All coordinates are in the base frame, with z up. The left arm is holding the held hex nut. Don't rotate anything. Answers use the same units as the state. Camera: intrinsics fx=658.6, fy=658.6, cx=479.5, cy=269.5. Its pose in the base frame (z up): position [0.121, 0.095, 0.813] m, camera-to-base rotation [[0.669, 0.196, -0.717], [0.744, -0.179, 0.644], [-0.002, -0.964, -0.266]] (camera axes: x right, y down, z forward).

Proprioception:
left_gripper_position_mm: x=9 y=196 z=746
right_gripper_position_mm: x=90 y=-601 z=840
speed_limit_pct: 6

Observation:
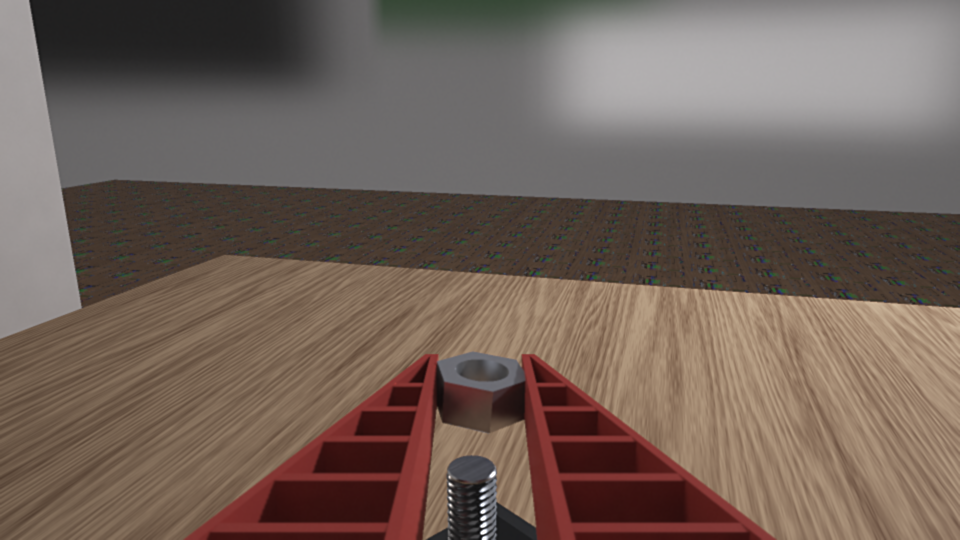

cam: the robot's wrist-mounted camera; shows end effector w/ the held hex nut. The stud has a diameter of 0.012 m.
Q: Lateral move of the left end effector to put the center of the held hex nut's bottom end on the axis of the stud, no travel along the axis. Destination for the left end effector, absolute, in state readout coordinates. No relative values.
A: x=10 y=193 z=746
